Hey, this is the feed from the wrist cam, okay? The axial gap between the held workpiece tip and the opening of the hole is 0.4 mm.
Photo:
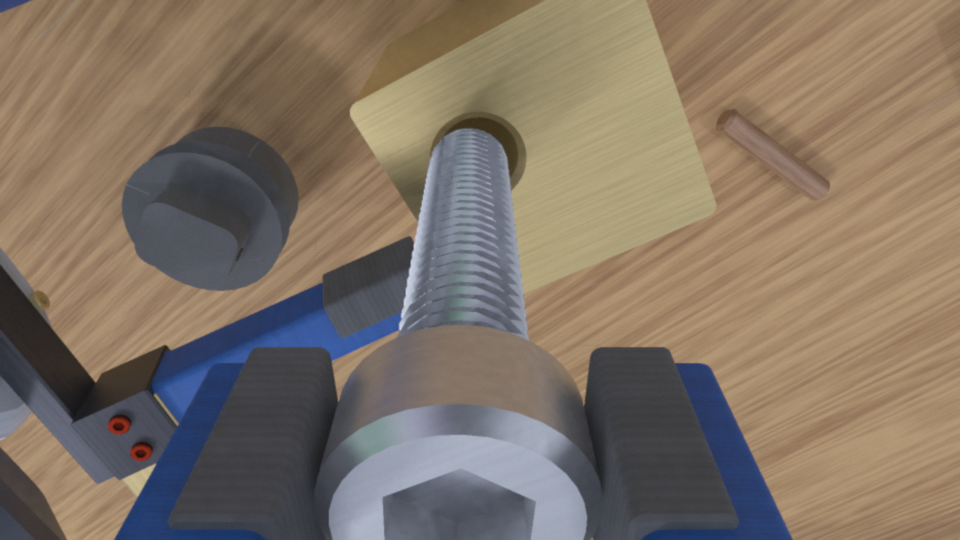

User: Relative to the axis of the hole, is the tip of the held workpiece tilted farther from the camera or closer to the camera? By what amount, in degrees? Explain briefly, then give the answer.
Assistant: If it were straight, the held workpiece would be seen about 22° from end-on
It's seen about 21° from end-on
Its tail end leans 22 - 21 = 1° closer to the camera, so its tip points farther from the camera
Answer: farther, 1°
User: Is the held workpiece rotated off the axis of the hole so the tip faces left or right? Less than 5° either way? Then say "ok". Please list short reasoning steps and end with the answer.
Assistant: Tip at [469, 164]
50 mm back along its center line: [466, 263]
If it were straight, that would be at [464, 268]
The difference has a component of 1.0 px right
At about 5.45 px/mm, that's 1.0 / 5.45 = 0.2 mm
Its tail end leans asin(0.2 / 50) = 0° that way
Answer: ok
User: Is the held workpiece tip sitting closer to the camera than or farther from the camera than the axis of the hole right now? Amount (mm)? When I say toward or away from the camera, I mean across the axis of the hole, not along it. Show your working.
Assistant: Tip at [469, 164], hole at [478, 159]
Gap along the axis ≈ 0.4 mm
Pushed straight in, it lands at [469, 164]
Its miss has a component of 5.1 px farther from the camera
Scale that way ≈ 3.73 px/mm
Offset = 5.1 / 3.73 = 1.4 mm
Answer: farther, 1.4 mm
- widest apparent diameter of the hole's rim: 81 px
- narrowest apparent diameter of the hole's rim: 76 px
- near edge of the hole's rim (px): [479, 119]
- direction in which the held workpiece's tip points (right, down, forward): [0.00, -0.51, 0.86]
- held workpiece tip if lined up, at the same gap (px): [478, 159]
